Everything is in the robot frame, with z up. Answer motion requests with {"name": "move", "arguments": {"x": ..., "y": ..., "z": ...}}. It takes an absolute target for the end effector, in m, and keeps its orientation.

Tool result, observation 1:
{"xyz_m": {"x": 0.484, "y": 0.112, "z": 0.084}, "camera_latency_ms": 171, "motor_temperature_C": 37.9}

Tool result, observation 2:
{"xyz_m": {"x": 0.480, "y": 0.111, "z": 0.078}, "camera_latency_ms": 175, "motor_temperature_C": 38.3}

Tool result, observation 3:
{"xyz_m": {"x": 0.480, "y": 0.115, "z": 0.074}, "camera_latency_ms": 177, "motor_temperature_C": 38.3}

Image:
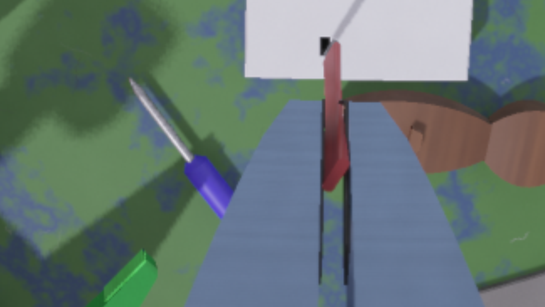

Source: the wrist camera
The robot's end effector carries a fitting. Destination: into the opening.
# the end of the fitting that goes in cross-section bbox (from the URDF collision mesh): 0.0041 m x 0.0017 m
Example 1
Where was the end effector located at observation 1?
{"x": 0.484, "y": 0.112, "z": 0.084}
